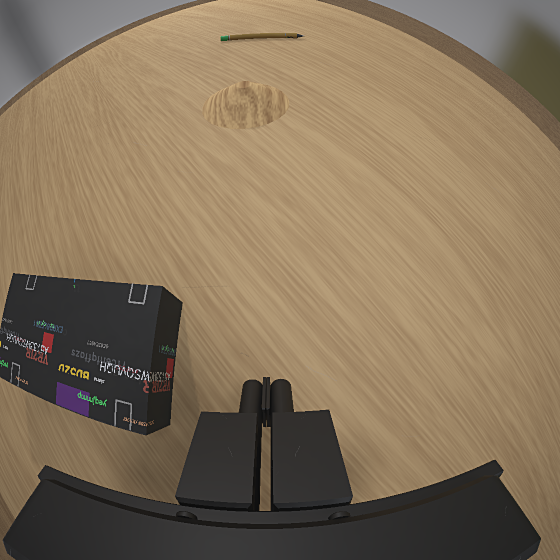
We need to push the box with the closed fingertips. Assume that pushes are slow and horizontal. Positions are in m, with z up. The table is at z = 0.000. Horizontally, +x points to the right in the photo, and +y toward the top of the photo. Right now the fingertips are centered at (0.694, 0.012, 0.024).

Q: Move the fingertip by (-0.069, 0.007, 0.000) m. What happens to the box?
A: It slides along with almost no turn.

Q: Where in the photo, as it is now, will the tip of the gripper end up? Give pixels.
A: (128, 361)

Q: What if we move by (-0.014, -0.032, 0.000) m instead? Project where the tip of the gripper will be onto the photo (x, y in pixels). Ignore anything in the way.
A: (236, 452)
